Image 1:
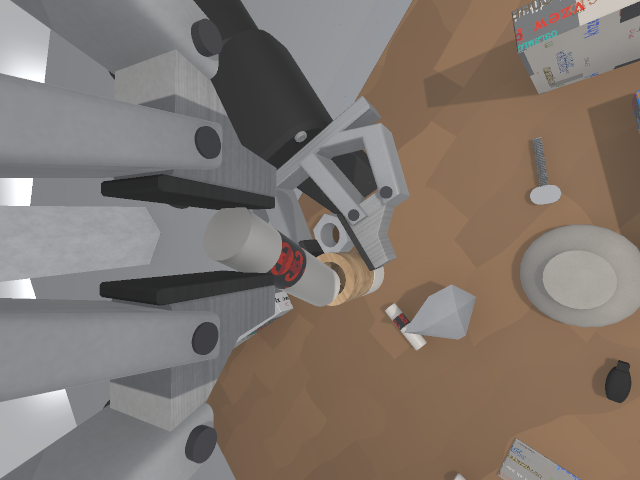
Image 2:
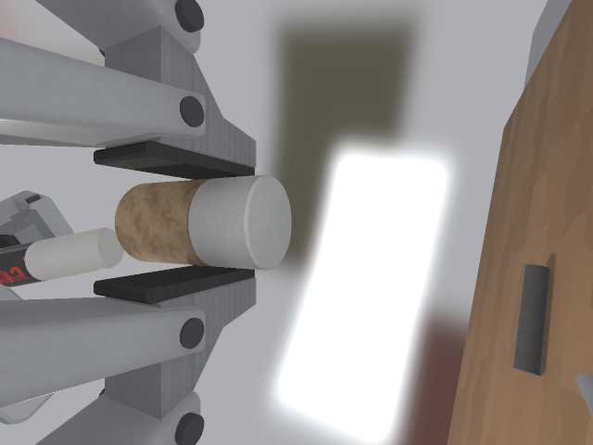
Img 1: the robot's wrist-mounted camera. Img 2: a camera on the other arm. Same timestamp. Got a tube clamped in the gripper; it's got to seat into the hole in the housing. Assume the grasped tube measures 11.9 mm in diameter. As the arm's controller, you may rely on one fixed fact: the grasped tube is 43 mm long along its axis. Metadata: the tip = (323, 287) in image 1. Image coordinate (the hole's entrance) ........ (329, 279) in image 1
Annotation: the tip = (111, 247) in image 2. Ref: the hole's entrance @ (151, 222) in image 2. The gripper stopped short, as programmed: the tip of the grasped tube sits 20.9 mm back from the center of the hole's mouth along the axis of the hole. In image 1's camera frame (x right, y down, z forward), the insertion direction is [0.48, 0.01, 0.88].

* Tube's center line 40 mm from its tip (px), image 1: (237, 237)
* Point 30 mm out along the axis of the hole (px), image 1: (282, 288)
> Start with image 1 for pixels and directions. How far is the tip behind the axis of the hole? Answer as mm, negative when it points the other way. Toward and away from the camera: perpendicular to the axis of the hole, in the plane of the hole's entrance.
-8.1
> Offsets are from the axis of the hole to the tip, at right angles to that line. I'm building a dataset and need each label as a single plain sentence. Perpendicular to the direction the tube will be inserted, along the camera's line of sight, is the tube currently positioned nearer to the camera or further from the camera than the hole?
It is positioned nearer to the camera.
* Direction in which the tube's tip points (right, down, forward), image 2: [0.98, -0.19, -0.11]
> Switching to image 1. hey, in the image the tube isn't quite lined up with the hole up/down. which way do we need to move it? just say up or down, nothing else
up
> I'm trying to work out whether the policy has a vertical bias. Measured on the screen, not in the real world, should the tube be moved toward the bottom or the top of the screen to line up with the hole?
Top
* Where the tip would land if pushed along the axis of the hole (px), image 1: (351, 280)
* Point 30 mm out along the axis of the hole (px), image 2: (75, 222)
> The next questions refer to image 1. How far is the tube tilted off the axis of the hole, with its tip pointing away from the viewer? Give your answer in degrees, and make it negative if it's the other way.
+5
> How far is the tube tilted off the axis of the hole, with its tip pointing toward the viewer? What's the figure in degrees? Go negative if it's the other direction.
-5
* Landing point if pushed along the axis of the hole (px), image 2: (165, 249)
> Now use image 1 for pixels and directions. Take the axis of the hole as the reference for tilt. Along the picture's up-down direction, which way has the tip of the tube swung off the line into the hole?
Downward
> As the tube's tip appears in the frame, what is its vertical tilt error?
Tip tilted down
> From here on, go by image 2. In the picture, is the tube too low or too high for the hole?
It's too low in the picture.
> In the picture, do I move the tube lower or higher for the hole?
Move it higher in the picture.
